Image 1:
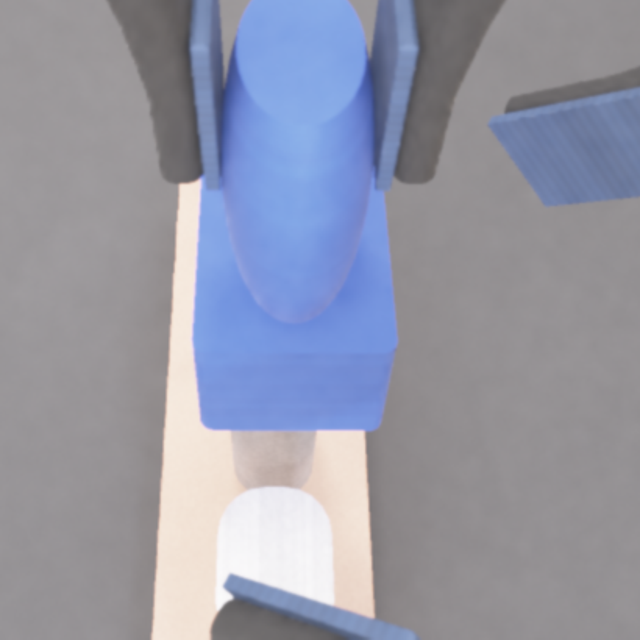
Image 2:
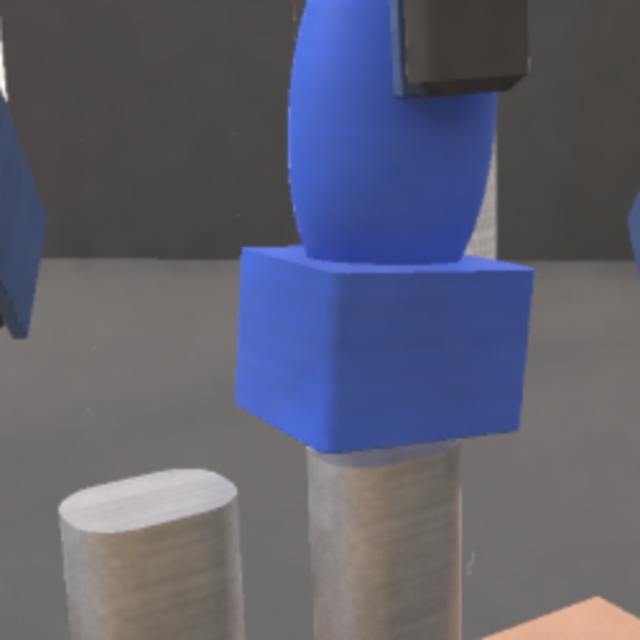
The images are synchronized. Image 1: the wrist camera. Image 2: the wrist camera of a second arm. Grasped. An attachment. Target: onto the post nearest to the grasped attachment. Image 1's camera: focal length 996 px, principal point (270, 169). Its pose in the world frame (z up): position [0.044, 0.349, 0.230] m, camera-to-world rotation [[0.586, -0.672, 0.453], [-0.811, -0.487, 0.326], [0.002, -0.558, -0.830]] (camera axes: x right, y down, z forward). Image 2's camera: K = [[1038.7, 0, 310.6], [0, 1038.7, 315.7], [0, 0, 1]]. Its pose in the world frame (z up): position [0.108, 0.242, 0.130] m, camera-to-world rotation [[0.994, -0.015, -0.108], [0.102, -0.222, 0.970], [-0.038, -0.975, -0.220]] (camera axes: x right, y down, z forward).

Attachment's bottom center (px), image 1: (289, 333)
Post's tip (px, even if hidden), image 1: (274, 330)
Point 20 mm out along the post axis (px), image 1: (275, 273)
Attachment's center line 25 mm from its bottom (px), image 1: (293, 241)
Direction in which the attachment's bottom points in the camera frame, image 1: [-0.01, 0.64, 0.77]
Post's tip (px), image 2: (383, 442)
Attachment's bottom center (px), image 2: (374, 416)
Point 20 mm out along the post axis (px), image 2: (380, 311)
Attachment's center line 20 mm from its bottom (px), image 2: (384, 280)
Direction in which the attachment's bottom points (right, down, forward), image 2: [-0.06, 0.98, 0.17]
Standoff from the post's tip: 5.2 mm
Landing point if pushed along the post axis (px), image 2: (375, 450)
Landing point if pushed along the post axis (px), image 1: (288, 347)

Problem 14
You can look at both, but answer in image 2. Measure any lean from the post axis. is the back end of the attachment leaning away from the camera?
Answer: yes

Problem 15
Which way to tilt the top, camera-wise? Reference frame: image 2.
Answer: Toward the camera.

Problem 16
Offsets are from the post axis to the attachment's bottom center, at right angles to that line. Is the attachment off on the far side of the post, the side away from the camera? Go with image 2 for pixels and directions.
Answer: No

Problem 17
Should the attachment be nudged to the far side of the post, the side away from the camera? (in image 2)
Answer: Yes

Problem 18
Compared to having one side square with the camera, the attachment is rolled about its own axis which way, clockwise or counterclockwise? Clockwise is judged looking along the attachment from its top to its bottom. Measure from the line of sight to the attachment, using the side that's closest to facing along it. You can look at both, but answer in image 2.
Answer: Counterclockwise

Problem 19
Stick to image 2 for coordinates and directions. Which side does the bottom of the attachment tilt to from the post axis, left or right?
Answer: Left

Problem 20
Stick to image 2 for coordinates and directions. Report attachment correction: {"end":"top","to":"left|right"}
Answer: {"end":"top","to":"left"}

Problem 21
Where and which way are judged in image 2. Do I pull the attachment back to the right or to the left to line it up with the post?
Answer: right
